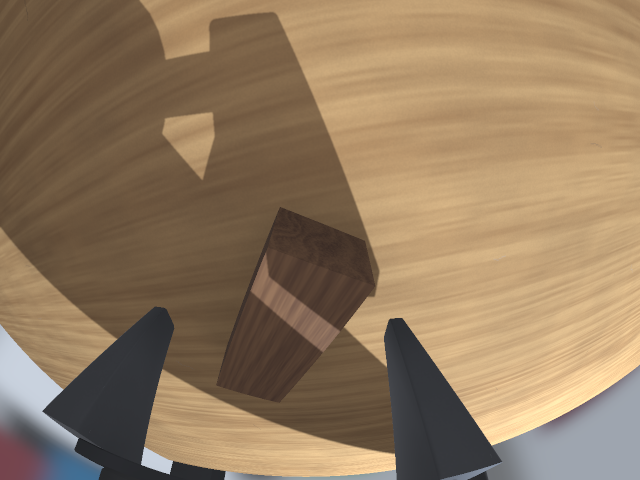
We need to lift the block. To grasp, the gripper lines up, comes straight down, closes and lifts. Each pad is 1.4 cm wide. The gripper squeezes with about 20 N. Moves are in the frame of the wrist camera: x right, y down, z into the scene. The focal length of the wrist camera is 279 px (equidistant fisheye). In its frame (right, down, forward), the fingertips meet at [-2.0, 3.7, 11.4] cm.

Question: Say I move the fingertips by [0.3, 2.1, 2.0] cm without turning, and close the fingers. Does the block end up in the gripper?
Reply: Yes.
